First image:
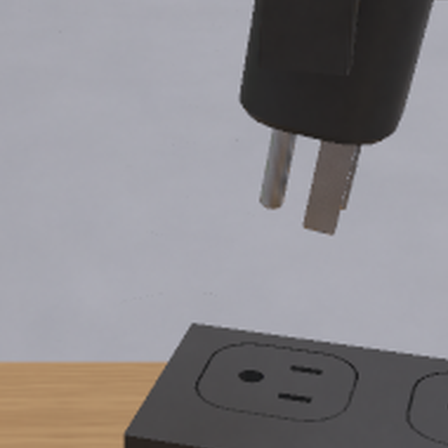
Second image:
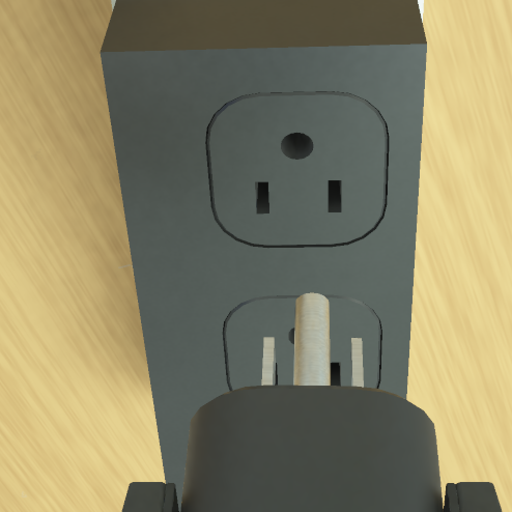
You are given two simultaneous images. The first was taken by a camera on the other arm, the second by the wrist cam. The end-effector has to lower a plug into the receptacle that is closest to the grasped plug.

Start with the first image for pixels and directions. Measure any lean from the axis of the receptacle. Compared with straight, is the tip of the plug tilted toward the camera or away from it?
The tip is tilted 2.4° away from the camera.

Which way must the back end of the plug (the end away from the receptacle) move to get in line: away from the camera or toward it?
Away from the camera

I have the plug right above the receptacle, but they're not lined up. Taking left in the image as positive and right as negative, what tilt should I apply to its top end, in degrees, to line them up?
6.6°

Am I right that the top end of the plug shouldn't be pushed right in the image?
Yes

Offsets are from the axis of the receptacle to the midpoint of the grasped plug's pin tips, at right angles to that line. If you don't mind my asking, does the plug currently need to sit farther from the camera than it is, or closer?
closer

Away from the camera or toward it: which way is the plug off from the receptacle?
away
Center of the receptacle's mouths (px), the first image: [277, 380]
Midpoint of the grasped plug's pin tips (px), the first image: [299, 212]
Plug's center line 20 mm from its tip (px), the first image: [322, 104]
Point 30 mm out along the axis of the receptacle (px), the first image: [289, 244]
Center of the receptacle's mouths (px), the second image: [297, 173]
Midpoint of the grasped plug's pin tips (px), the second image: [312, 327]
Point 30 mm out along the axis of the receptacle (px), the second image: [298, 294]
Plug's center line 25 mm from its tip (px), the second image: [311, 486]
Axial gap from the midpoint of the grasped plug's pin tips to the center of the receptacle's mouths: 35.7 mm
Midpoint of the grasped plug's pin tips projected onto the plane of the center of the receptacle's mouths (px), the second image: [309, 178]
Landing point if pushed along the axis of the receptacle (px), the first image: [283, 376]

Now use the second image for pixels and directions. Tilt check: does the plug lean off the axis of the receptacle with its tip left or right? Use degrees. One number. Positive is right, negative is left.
1.3

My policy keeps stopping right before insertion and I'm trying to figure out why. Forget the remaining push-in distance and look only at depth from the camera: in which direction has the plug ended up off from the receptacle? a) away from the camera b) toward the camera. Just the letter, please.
a

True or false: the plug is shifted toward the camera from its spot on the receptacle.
False
